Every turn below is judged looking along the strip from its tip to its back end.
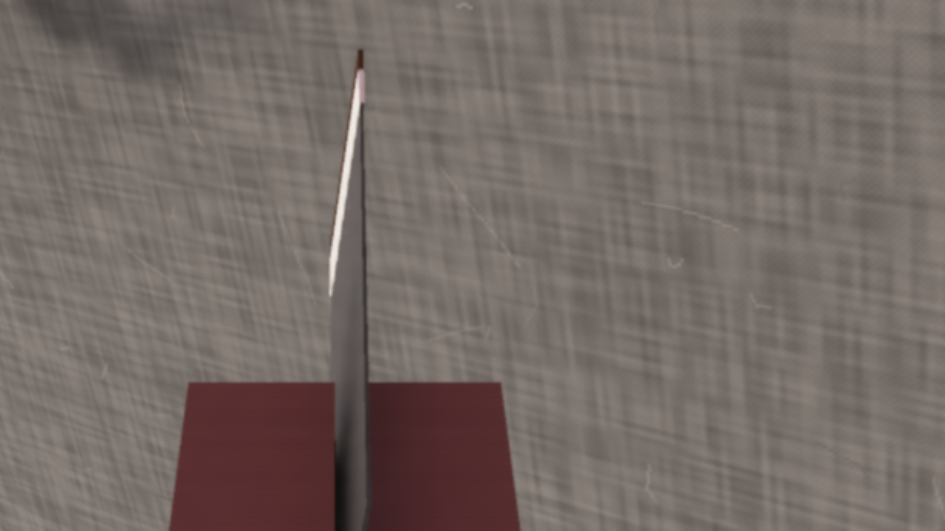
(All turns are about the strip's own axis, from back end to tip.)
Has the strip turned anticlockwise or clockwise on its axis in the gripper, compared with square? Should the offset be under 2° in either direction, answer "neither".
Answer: anticlockwise
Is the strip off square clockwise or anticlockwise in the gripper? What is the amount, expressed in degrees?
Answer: anticlockwise, 7°
